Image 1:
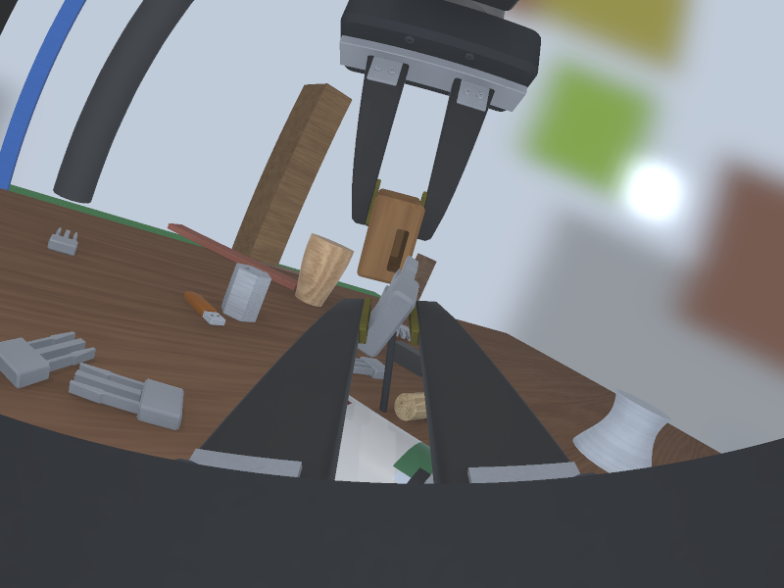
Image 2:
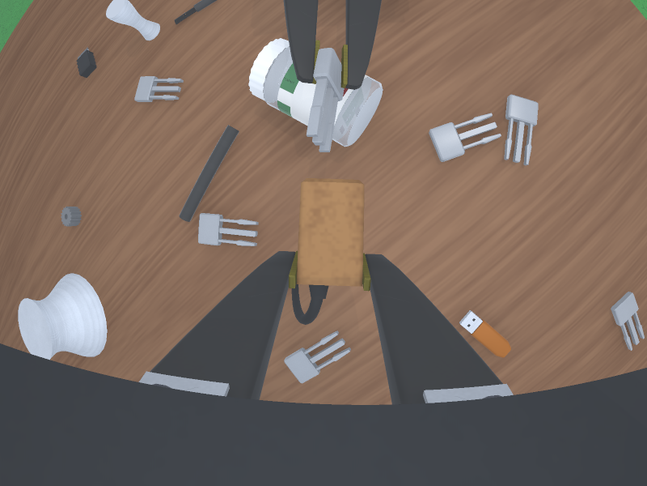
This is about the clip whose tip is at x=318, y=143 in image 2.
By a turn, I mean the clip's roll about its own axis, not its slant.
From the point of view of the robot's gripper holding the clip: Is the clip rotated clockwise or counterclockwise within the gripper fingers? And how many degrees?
32° clockwise
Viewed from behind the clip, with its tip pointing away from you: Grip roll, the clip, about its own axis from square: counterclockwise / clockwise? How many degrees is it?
32° clockwise
